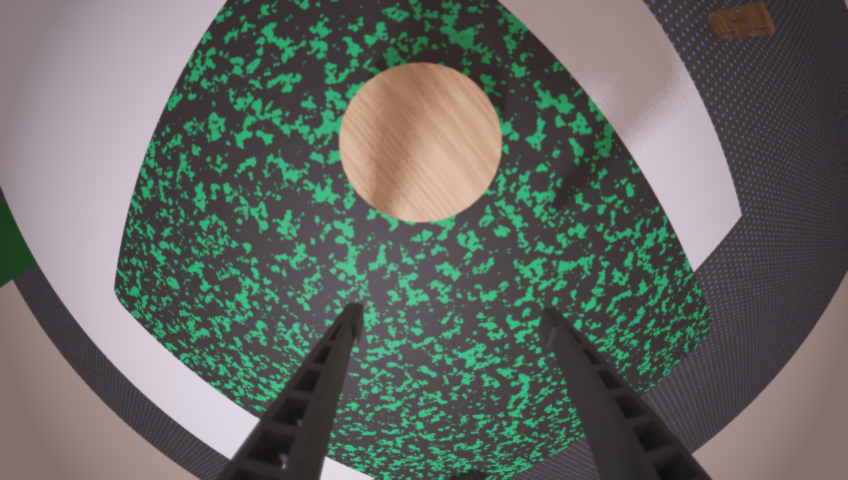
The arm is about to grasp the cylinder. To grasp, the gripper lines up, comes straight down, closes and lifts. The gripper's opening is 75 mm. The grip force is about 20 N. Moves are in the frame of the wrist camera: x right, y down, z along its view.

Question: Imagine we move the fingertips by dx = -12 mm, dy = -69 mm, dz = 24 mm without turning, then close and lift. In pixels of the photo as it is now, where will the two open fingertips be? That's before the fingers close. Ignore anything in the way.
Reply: (350, 163) and (501, 169)

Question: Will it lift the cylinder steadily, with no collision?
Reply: Yes.

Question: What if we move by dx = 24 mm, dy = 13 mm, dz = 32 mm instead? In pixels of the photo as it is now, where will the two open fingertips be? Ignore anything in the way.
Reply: (422, 324) and (558, 324)

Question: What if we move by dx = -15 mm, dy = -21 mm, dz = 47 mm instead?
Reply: (352, 257) and (486, 262)

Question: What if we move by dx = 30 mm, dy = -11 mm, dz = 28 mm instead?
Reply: (434, 279) and (572, 281)

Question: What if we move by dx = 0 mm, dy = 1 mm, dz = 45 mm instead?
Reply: (379, 296) and (512, 299)
